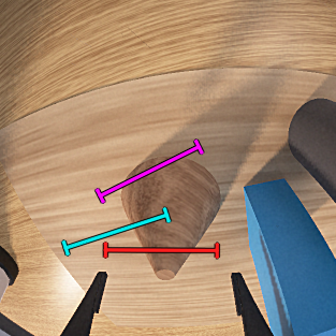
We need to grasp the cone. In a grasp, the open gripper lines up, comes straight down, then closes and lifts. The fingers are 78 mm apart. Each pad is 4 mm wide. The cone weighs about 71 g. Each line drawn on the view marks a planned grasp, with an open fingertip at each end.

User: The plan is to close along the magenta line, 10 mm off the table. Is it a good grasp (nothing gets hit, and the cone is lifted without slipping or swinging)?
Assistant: No.
